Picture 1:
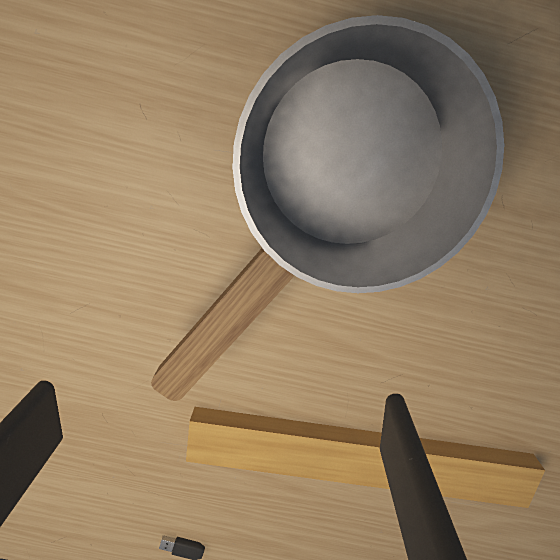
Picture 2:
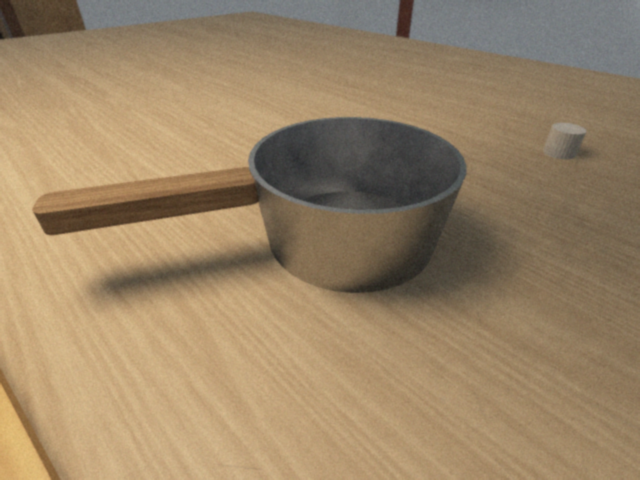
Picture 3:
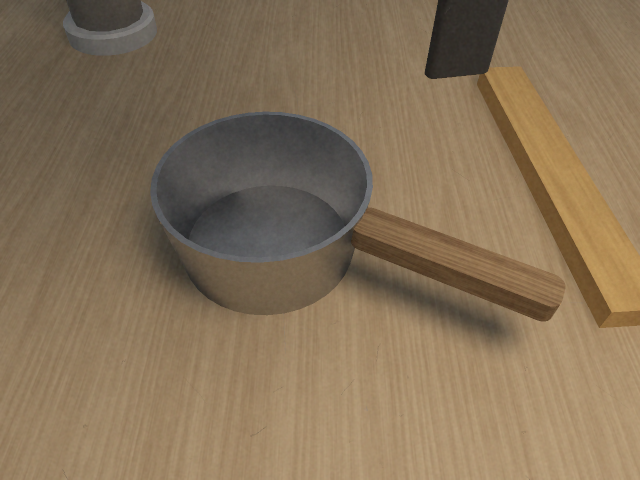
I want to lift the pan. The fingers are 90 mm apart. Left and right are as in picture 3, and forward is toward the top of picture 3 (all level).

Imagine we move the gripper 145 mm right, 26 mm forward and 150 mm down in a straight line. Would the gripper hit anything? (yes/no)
no
